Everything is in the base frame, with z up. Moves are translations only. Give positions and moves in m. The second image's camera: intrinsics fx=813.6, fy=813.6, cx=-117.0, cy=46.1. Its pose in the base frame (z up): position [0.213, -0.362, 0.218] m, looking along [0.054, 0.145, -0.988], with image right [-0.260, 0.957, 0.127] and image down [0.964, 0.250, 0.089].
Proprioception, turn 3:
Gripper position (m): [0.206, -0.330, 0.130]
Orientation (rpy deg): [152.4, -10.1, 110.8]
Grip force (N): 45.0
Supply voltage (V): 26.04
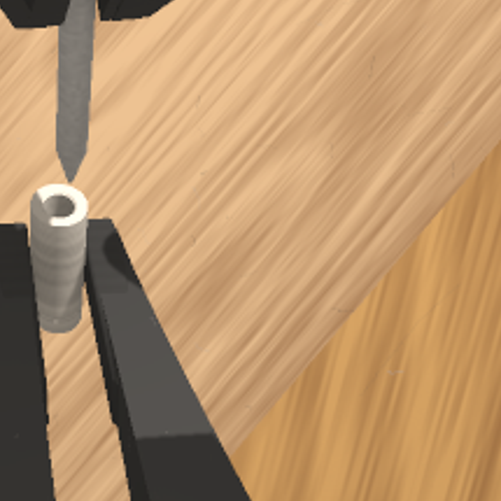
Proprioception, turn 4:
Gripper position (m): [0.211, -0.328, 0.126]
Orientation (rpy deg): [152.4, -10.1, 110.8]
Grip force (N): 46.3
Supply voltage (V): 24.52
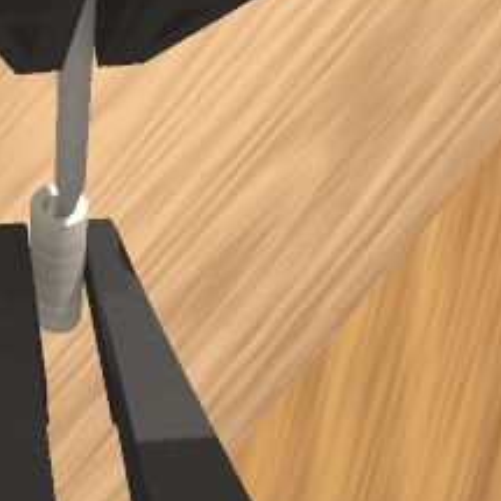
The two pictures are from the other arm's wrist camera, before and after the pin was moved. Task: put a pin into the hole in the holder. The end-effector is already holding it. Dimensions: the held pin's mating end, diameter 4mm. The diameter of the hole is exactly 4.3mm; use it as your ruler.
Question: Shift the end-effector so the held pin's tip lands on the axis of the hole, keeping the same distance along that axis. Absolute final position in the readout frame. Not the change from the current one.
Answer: [0.210, -0.329, 0.124]
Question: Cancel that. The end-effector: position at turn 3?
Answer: [0.206, -0.330, 0.130]
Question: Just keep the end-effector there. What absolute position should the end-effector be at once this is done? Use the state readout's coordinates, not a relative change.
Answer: [0.211, -0.328, 0.126]
